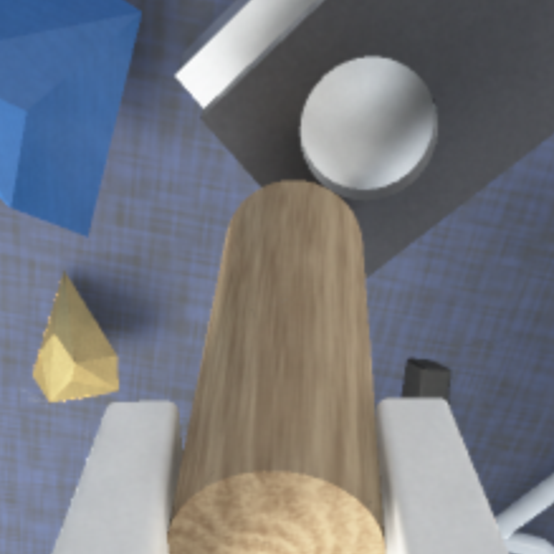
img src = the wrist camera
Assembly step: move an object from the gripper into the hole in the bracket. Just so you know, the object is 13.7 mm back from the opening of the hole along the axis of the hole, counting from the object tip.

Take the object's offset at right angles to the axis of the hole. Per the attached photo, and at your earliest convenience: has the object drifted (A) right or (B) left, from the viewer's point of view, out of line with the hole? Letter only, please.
B
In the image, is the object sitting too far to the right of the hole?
No
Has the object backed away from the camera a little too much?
Yes
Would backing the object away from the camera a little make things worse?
Yes
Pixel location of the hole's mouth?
(368, 132)
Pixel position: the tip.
(294, 248)
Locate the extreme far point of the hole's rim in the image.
(373, 200)
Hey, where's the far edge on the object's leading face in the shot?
(301, 310)
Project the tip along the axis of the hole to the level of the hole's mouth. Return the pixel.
(294, 216)
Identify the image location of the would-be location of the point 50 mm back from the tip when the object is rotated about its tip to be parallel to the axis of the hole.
(294, 416)
